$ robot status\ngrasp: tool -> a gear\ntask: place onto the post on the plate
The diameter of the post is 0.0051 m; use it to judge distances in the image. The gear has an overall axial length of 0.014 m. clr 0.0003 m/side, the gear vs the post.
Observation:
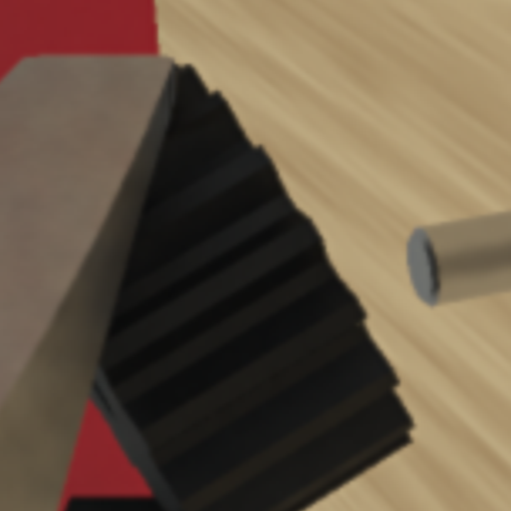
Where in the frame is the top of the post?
(418, 268)
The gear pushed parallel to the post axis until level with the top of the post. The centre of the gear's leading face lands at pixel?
(429, 228)
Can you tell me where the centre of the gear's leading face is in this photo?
(294, 253)
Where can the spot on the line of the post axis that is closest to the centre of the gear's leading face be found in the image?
(285, 293)
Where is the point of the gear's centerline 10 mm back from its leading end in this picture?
(148, 341)
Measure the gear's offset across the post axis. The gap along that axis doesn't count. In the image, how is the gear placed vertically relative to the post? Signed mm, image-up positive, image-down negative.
+2 mm
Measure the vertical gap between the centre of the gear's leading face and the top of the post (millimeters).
9 mm
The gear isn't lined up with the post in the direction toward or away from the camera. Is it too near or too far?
Too near
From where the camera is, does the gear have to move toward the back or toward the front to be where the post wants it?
back
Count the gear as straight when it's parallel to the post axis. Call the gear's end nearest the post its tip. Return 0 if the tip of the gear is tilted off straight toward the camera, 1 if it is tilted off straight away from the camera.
0
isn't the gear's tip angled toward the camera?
yes
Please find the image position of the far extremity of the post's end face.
(406, 270)
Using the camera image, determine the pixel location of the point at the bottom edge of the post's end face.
(426, 308)
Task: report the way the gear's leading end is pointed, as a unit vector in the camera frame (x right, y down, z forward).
[0.82, -0.51, 0.27]
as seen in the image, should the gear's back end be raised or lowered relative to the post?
it should be raised.
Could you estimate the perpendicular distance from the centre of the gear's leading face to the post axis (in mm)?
4 mm
